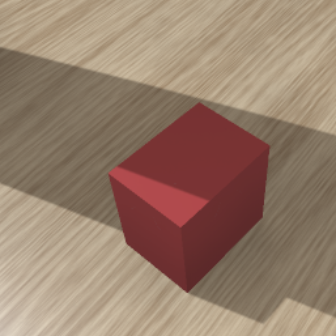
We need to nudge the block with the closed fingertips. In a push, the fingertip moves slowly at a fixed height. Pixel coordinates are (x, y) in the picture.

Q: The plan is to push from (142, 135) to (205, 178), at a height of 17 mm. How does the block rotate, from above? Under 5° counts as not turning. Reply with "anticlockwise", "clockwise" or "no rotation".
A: clockwise

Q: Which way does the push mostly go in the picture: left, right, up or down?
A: right
